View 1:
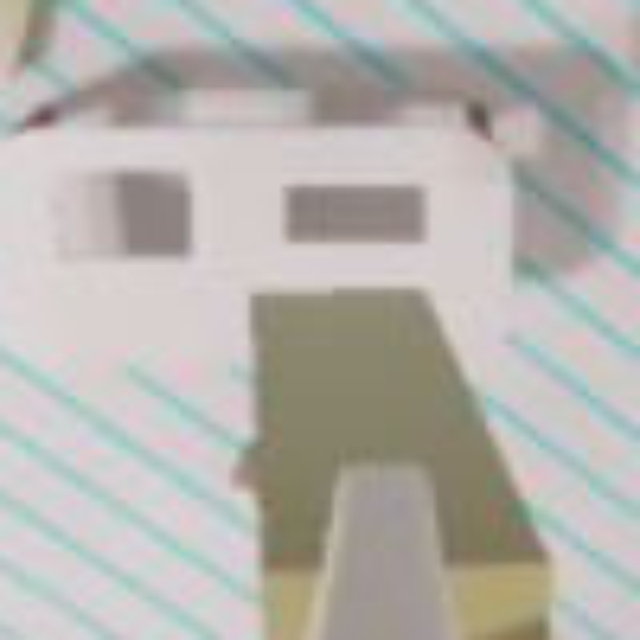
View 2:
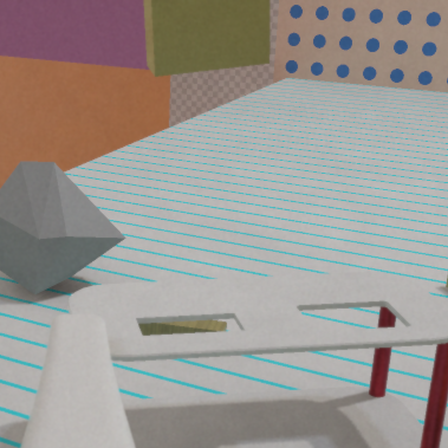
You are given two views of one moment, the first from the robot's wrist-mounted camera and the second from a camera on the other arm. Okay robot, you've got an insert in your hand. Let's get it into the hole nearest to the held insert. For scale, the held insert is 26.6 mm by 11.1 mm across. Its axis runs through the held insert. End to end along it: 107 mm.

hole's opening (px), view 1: x=355, y=214
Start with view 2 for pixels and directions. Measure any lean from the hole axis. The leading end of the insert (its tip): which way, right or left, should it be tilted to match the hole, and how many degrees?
Left, 4°
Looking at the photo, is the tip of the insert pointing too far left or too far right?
It's pointing too far right.
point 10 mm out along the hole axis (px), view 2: x=191, y=288
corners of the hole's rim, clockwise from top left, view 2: x=135, y=318, x=234, y=313, x=245, y=330, x=142, y=335
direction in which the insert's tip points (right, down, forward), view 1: [-0.09, -0.33, 0.94]
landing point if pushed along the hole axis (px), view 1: x=346, y=214
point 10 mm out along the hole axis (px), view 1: x=354, y=228
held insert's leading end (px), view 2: x=207, y=64
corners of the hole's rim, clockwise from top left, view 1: x=283, y=185, x=425, y=185, x=425, y=243, x=285, y=243
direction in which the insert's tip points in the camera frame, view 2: [0.09, 0.87, 0.49]
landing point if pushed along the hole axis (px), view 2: x=195, y=323
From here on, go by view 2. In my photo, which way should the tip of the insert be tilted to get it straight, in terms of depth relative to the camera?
Toward the camera
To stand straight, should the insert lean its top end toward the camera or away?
away
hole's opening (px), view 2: x=189, y=324
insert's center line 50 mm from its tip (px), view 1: x=361, y=427
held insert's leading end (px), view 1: x=337, y=324
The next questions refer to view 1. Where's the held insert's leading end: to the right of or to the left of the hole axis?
left
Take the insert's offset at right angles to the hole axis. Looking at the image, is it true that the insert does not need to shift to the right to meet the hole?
No
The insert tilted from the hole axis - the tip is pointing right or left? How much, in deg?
left, 5°
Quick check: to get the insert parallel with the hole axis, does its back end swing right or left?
left
